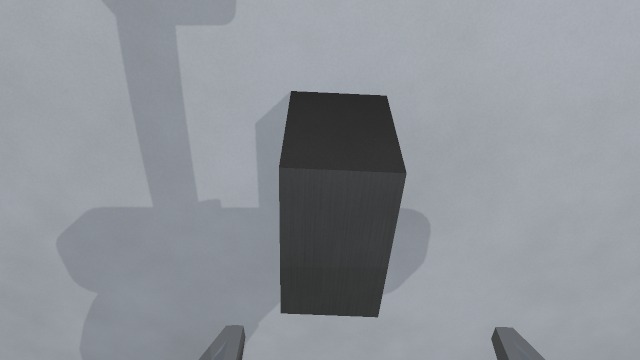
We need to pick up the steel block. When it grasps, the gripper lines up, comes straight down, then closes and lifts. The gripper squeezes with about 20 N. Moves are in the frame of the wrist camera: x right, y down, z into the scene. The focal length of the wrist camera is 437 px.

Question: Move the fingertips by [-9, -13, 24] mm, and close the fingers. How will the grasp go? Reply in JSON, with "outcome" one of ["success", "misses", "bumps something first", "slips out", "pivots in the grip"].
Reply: {"outcome": "misses"}

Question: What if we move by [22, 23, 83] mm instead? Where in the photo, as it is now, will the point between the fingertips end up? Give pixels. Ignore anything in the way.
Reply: [397, 319]

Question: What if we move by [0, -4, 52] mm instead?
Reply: [352, 270]
